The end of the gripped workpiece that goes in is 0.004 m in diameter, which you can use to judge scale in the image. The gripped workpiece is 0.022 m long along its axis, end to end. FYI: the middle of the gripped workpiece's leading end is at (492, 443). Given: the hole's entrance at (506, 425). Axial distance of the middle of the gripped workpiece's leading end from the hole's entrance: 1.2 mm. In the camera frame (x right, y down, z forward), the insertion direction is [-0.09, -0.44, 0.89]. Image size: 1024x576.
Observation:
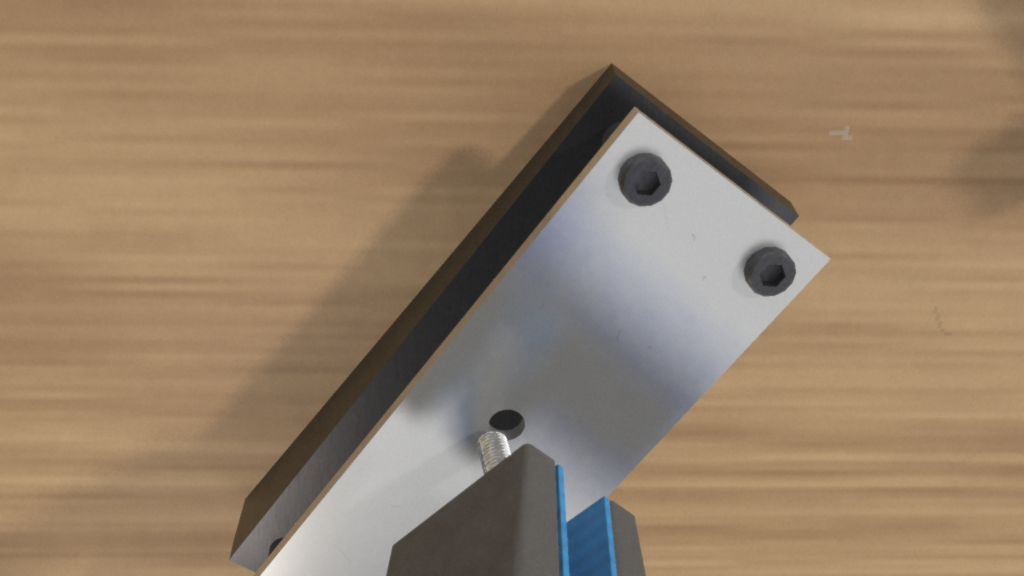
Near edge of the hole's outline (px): (504, 409)
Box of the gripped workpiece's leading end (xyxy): [476, 430, 507, 455]
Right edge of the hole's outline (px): (525, 422)
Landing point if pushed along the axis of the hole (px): (491, 437)

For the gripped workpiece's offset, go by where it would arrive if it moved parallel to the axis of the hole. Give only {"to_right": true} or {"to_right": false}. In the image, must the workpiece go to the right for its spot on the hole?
{"to_right": true}

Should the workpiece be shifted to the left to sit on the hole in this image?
No

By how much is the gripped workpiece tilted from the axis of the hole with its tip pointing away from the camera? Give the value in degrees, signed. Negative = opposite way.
-3

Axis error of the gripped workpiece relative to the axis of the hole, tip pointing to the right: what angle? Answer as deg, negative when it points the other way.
-5

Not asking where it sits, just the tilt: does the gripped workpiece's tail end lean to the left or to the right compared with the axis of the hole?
Right

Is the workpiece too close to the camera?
No.
